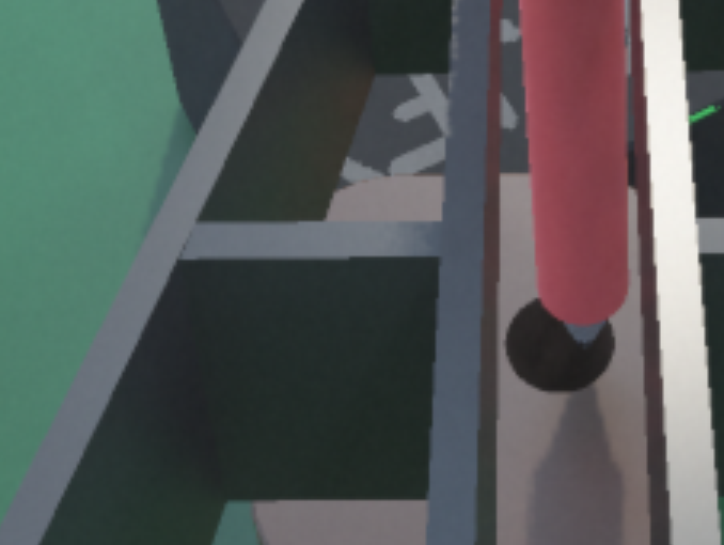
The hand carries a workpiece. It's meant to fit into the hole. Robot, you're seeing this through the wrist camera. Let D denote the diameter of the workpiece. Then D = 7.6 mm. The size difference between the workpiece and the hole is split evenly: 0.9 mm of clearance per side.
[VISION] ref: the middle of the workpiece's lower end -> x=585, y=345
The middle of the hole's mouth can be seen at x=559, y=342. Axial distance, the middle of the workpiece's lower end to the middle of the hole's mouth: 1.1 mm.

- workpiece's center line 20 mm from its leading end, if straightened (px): x=580, y=208
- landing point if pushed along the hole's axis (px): x=585, y=351

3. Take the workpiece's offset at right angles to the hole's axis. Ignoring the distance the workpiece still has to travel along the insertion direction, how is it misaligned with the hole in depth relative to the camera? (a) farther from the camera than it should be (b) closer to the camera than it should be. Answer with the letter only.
b

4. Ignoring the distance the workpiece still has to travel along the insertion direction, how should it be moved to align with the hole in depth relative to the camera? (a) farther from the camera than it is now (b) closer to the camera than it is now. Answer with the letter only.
a

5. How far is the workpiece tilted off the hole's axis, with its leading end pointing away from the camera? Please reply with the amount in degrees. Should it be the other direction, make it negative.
0

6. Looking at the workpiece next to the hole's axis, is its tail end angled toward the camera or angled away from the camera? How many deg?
0°
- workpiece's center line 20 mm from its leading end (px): x=579, y=207
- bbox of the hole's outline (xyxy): [505, 293, 614, 392]

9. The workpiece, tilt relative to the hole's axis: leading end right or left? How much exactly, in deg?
0°
